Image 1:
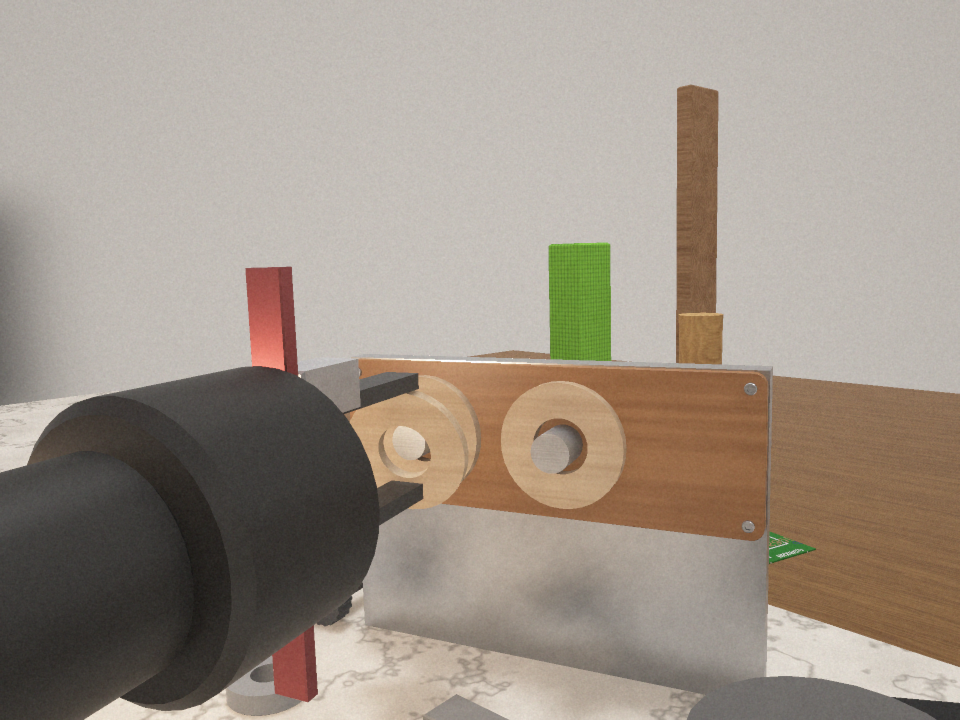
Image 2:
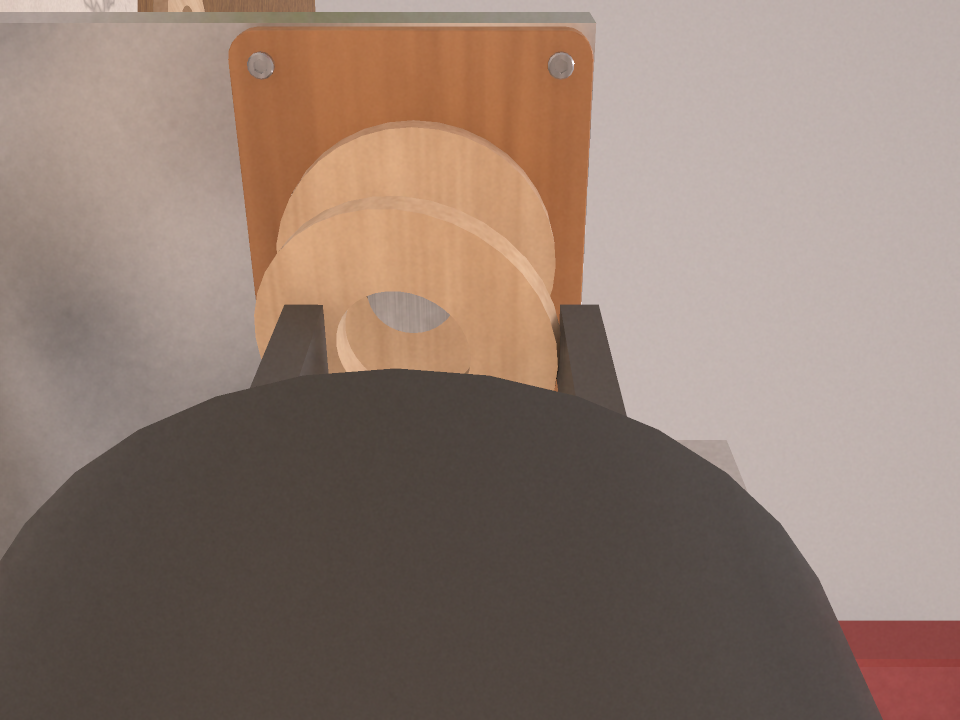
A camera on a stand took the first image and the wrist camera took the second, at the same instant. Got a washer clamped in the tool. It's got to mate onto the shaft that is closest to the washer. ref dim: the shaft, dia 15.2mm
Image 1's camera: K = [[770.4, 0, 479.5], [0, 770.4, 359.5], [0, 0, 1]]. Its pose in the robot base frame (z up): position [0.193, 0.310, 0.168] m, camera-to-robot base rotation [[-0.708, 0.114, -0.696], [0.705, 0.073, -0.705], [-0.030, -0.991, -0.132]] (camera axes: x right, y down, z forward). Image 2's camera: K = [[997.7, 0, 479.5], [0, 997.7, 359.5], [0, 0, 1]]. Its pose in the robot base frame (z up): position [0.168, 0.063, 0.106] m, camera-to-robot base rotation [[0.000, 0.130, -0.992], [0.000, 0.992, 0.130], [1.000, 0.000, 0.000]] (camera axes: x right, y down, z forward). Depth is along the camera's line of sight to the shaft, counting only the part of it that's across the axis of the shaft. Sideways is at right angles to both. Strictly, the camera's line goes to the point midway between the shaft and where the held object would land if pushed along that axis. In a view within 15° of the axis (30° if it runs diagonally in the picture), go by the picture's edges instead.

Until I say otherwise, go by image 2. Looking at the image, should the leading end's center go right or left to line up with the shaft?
Left
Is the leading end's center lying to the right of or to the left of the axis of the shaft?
Right
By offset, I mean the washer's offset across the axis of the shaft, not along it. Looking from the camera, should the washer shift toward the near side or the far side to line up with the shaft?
Near side
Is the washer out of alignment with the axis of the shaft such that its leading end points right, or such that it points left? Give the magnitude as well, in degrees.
Right, 10°
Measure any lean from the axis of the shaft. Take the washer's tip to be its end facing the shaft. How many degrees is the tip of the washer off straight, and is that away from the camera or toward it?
8°, toward the camera
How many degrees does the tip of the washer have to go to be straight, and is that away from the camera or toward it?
8°, away from the camera
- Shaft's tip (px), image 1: (408,441)
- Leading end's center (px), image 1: (409,446)
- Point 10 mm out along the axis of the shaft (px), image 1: (395,447)
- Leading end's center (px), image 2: (410,335)
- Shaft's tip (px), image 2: (412,292)
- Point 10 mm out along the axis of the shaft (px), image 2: (408,318)
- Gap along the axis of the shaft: 7.2 mm
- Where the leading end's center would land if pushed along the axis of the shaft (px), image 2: (413,316)
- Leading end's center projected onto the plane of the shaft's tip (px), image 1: (418,442)
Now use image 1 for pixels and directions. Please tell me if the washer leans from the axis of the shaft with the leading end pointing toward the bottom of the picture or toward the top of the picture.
Up
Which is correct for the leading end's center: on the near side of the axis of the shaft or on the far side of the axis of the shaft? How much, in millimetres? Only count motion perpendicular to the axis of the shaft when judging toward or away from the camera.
Near side, 4.0 mm
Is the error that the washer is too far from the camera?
No
